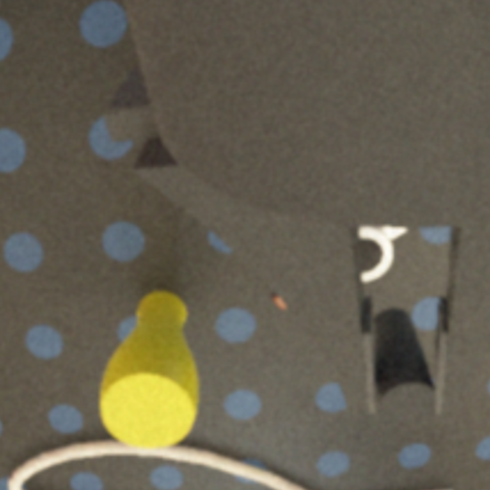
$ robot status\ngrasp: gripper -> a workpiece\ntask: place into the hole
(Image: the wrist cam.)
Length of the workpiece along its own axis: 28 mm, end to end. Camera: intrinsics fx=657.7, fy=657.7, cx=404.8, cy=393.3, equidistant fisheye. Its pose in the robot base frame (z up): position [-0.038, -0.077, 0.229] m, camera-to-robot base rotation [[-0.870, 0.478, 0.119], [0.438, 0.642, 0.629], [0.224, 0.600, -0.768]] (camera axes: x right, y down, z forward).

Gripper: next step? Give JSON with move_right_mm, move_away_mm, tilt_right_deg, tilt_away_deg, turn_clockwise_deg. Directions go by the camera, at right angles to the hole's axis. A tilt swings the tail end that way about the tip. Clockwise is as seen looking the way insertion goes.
{"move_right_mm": 0.0, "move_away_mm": -0.1, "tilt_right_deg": 6, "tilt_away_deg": -7, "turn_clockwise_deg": 0}
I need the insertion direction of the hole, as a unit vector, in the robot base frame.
[0.00, 0.00, -1.00]
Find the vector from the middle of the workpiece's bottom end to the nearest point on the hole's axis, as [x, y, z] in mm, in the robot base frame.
[0.0, -0.1, 0.0]
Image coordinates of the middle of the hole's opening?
[364, 255]
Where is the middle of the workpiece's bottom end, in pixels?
[391, 324]
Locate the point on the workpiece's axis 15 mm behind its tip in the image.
[400, 364]
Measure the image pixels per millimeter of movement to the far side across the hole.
2.9
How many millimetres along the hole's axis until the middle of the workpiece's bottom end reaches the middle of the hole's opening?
41.2 mm
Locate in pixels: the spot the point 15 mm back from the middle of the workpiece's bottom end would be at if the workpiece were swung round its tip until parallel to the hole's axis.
[404, 356]
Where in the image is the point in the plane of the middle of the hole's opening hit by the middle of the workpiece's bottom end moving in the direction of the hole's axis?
[364, 255]
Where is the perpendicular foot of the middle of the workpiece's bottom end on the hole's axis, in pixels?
[391, 324]
